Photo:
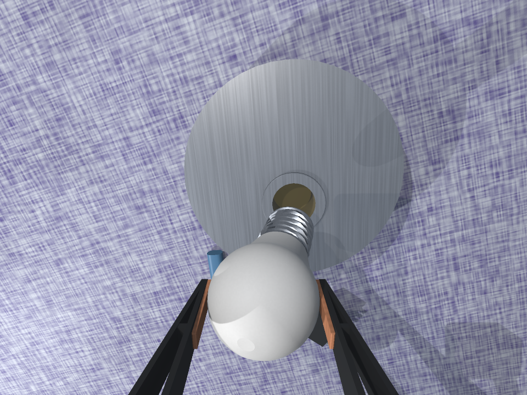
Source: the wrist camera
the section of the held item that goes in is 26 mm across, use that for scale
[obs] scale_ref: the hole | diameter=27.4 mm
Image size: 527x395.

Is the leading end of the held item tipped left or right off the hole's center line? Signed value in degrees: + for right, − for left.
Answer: 14.6
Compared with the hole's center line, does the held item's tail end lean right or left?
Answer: Left
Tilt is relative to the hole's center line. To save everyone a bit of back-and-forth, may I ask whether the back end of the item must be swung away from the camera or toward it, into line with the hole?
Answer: Toward
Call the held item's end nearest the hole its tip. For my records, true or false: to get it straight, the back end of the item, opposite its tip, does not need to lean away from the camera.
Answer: True
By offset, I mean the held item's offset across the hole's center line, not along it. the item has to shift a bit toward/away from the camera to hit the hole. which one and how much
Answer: toward, 1.5 mm
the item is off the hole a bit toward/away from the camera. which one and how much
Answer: away, 1.5 mm
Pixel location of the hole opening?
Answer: (293, 204)
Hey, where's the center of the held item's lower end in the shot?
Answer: (290, 226)
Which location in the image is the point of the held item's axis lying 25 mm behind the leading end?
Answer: (280, 254)
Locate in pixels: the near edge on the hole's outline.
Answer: (291, 183)
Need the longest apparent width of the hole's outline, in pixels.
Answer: 43
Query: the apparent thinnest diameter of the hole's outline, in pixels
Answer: 41
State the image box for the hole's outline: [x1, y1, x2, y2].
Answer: [272, 183, 315, 224]
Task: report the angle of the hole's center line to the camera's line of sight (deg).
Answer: 18.4
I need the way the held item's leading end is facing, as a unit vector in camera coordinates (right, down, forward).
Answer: [0.27, -0.43, 0.86]
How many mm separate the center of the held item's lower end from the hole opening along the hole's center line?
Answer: 32.5 mm
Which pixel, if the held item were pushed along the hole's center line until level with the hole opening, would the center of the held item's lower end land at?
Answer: (288, 207)
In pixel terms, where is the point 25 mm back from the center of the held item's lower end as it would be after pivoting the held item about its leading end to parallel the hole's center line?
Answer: (292, 247)
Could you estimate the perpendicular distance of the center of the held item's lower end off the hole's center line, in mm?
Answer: 4.0
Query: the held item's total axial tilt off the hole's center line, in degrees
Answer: 16.2
